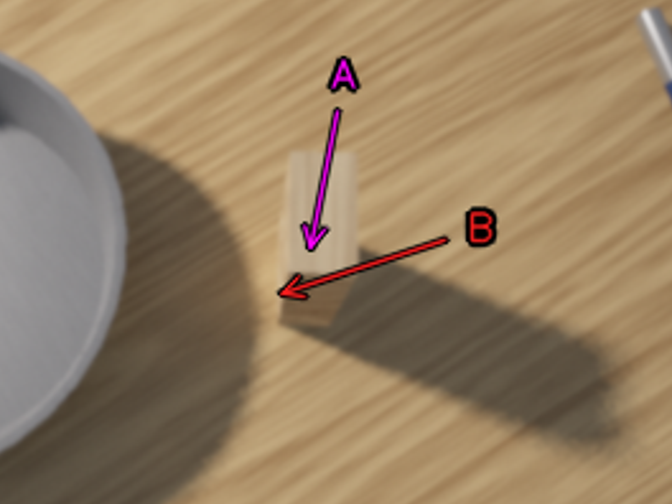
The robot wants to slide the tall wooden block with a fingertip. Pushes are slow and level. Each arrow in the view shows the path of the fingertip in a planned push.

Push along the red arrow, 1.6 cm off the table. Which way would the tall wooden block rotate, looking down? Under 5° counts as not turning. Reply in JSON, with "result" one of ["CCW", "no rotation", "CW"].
{"result": "CW"}
